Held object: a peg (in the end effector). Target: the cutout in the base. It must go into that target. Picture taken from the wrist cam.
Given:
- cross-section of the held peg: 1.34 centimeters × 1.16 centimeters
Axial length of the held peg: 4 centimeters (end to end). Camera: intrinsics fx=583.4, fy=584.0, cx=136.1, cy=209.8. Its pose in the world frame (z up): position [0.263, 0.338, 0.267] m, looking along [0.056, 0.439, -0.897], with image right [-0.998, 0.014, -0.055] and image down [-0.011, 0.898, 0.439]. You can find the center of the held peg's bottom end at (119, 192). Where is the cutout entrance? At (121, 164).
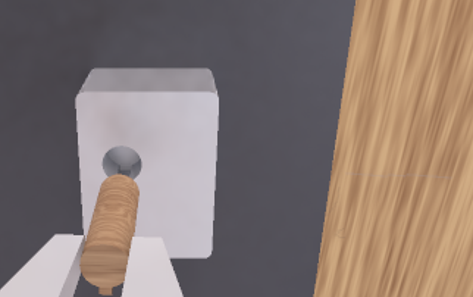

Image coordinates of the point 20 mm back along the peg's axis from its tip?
(113, 224)
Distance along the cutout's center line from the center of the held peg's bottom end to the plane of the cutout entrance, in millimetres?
27.2 mm
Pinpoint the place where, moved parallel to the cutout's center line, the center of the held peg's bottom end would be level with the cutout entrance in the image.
(126, 158)
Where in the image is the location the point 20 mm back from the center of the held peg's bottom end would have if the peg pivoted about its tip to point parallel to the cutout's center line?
(113, 224)
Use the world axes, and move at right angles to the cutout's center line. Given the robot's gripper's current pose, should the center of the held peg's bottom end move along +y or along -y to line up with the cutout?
+y
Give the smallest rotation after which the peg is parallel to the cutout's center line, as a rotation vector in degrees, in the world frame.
[0, 0, 0]
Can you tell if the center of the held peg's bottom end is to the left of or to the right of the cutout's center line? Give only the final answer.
Right
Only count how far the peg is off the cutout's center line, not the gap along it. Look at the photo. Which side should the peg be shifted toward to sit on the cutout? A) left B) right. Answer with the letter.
A
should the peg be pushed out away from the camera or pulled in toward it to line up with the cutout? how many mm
pushed out away from the camera, 2.3 mm
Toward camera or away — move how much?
2.3 mm away from the camera.
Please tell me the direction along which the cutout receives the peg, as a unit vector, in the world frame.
[0.00, 0.00, -1.00]
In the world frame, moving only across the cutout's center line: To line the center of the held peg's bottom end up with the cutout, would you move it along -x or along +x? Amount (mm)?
1.5 mm +x
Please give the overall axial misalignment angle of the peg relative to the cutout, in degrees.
0
